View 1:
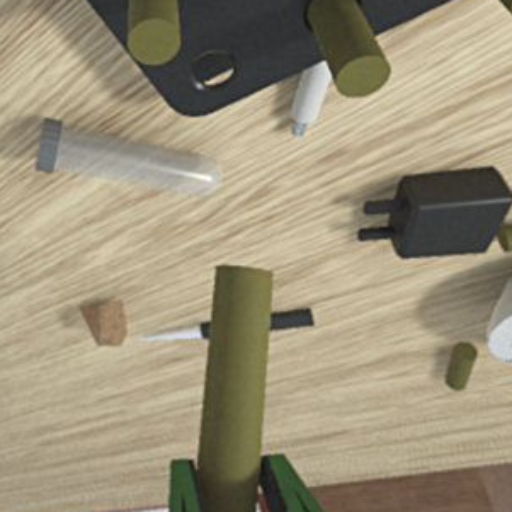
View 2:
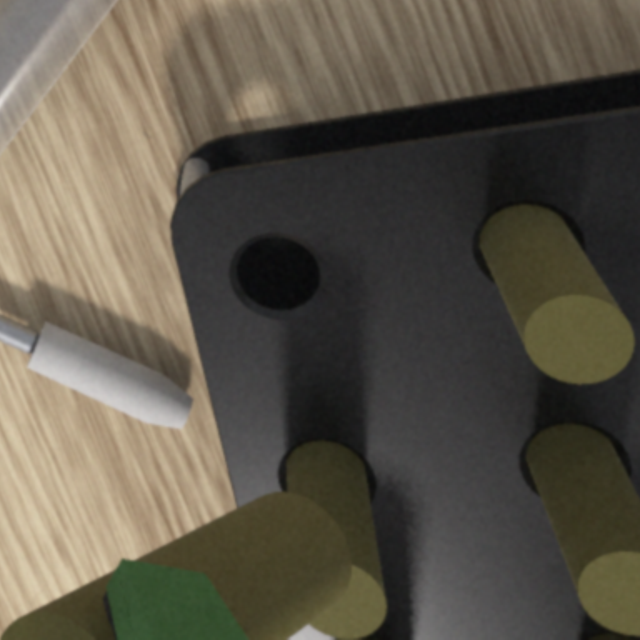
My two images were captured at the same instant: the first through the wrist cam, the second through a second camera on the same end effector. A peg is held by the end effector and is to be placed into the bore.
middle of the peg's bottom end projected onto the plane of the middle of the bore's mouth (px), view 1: (214,71)
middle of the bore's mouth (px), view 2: (278,276)
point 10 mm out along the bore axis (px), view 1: (216,88)
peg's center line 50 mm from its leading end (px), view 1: (226,484)
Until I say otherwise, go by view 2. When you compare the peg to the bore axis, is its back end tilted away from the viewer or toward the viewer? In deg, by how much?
toward, 18.6 degrees
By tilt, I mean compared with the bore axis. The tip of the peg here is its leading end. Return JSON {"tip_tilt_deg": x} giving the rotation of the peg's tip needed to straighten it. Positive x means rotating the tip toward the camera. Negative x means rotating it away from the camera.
{"tip_tilt_deg": 18.6}
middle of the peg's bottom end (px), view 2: (293,551)
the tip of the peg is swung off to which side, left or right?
right
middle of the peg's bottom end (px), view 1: (244,269)
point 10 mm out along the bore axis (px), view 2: (279,298)
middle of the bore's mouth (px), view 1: (213,71)
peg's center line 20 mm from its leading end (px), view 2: (226,592)
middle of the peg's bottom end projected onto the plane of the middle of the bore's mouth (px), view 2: (277,277)
